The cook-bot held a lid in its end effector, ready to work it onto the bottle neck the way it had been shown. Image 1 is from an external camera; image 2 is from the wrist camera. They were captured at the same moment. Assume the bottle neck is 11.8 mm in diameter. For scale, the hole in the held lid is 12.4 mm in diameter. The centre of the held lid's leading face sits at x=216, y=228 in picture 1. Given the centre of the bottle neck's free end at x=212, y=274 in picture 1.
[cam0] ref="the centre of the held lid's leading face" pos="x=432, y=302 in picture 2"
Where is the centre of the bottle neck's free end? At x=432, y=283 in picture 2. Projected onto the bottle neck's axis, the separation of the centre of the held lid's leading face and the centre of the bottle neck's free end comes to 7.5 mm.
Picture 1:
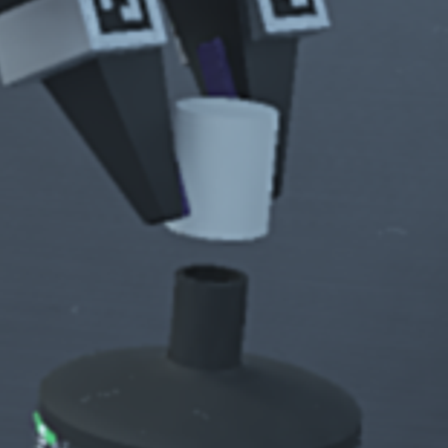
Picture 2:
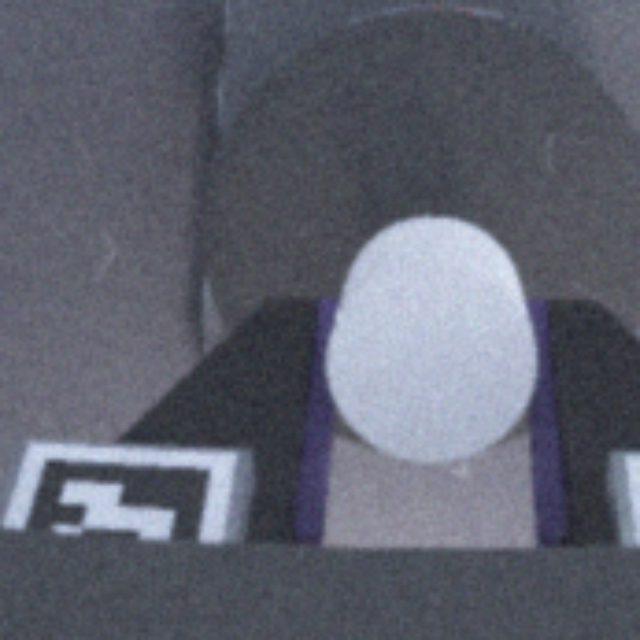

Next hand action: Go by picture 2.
It's lined up and straight, so push it straight on.
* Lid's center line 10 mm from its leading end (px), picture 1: x=222, y=166
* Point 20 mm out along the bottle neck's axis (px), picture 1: x=223, y=150
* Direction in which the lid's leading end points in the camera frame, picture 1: [-0.09, 0.99, 0.06]
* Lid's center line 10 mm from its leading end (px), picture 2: x=432, y=332
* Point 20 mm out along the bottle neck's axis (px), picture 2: x=432, y=340
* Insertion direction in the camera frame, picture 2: [0.05, -0.05, 1.00]
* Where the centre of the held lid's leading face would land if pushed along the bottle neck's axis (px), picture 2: x=432, y=283
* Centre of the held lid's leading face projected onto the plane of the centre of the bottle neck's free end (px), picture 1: x=212, y=274
